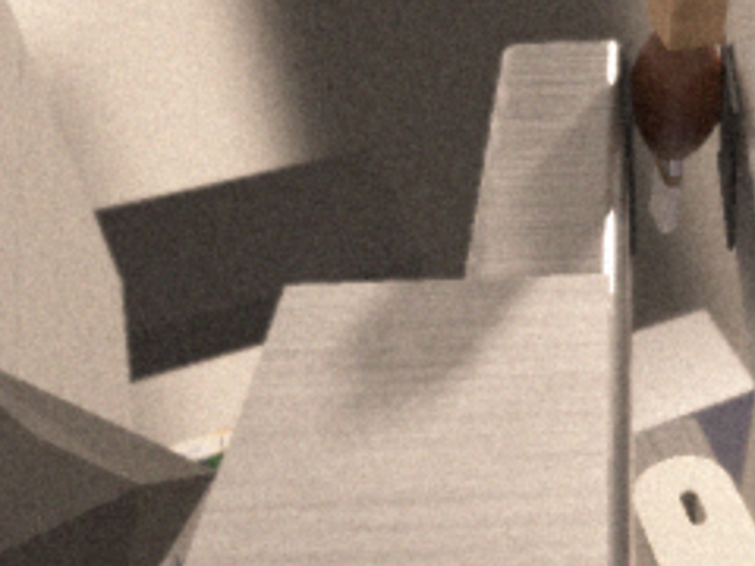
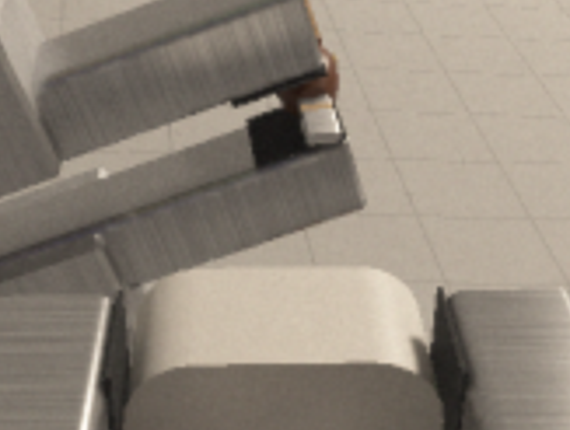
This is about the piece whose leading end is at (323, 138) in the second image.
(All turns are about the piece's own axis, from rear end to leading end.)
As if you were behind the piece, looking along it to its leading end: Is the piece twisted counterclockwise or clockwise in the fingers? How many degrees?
Counterclockwise, 16.6 degrees

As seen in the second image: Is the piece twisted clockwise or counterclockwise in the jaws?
Clockwise

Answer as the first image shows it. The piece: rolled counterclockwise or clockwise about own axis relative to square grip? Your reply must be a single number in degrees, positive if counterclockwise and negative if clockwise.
+16.6
